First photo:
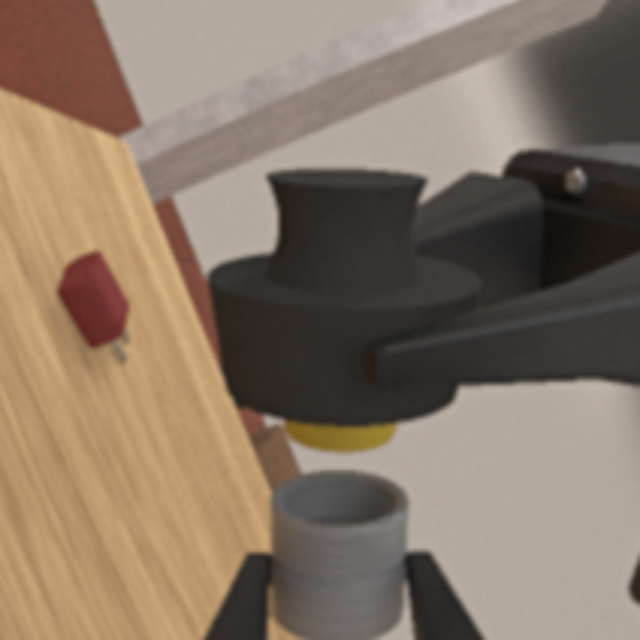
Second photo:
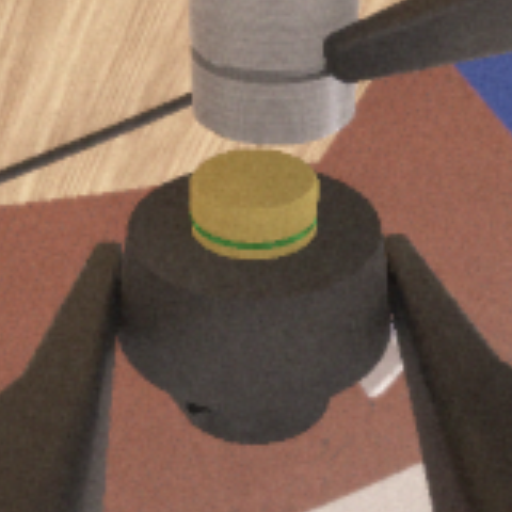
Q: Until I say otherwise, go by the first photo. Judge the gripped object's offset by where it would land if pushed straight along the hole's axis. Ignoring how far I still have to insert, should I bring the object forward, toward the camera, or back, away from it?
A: I should bring it forward.
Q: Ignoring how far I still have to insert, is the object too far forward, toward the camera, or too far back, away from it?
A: It's too far back.
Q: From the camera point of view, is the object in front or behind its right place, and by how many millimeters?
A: Behind, 3.3 mm
